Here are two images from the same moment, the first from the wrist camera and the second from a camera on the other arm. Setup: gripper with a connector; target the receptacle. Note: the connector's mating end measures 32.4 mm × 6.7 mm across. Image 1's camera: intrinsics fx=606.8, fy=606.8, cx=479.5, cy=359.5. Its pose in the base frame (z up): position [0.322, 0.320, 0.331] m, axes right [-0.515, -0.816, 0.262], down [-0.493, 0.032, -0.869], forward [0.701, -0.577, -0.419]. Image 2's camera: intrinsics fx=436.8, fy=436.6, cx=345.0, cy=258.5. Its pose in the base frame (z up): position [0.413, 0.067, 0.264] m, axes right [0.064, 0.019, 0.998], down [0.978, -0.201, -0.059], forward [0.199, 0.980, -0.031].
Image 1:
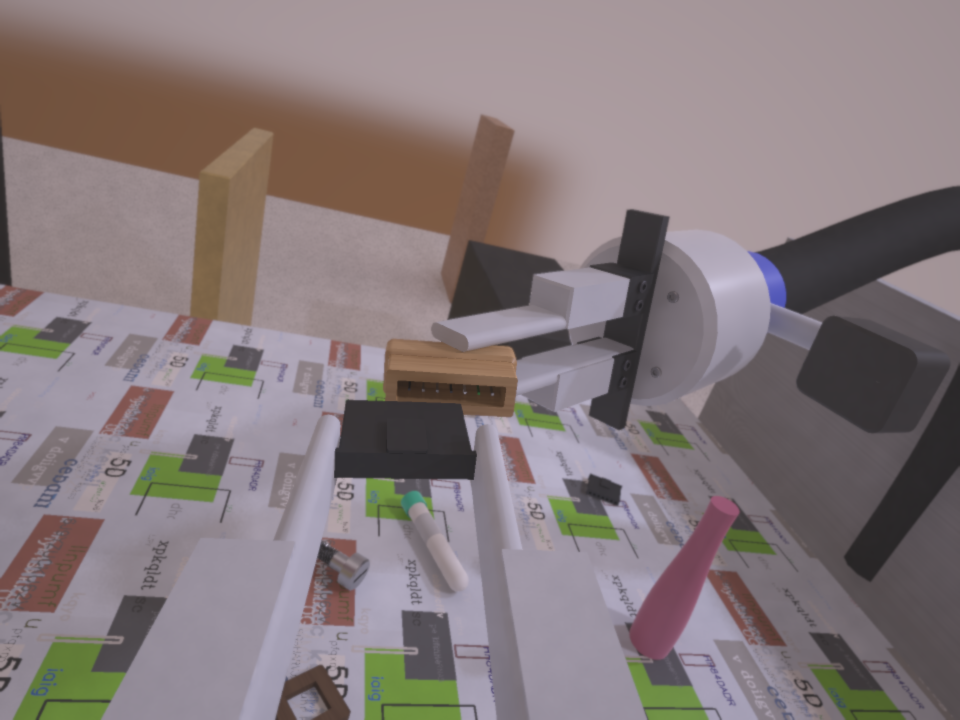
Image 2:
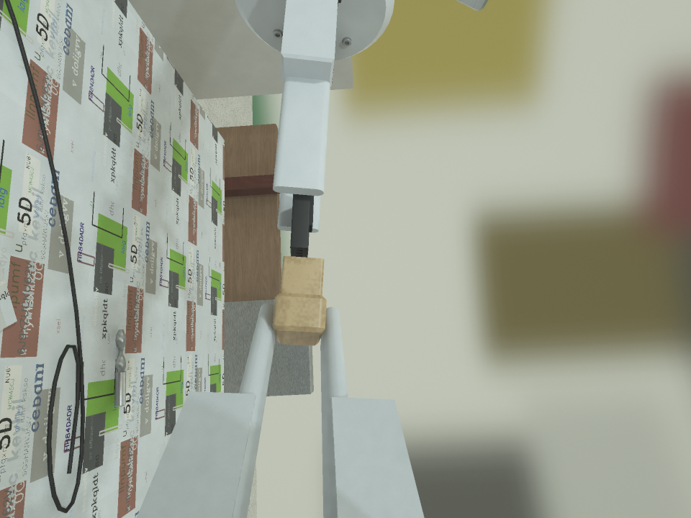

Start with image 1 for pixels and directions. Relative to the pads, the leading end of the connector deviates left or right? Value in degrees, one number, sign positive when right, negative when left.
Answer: -4
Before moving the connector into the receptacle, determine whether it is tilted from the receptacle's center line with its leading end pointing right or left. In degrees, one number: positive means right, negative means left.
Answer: -4
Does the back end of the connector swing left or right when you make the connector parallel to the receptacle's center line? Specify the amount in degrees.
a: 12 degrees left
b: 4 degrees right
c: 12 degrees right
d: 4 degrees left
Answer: d
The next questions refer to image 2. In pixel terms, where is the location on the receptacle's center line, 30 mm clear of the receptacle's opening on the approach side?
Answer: (308, 198)
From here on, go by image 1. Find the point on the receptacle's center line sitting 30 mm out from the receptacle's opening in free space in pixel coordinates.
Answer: (455, 444)
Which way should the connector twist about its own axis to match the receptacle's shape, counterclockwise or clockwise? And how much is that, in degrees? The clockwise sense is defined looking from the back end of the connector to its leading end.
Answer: 0 degrees
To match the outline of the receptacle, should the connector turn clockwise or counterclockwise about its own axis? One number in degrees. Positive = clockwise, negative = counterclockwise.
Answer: 0
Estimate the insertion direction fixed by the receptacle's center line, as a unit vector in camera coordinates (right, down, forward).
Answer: [-0.07, -0.37, 0.93]
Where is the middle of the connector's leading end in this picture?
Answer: (403, 411)
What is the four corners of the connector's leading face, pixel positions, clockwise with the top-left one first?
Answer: (345, 398), (461, 402), (459, 423), (345, 420)
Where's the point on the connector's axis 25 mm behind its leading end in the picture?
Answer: (405, 459)
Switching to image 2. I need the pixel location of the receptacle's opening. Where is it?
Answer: (302, 273)
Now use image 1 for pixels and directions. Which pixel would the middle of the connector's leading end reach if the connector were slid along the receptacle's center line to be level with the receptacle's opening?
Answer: (405, 396)
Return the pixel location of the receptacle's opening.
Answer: (451, 394)
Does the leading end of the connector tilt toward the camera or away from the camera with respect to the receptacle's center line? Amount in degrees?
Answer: toward, 2 degrees
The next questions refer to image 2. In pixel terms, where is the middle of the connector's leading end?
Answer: (299, 258)
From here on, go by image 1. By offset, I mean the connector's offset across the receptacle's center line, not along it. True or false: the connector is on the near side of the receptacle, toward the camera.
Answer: False
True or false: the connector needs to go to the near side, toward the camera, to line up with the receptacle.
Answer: True
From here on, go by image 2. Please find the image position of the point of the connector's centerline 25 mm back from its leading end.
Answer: (302, 200)
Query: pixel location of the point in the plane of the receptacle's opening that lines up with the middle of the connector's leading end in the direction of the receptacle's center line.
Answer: (297, 281)
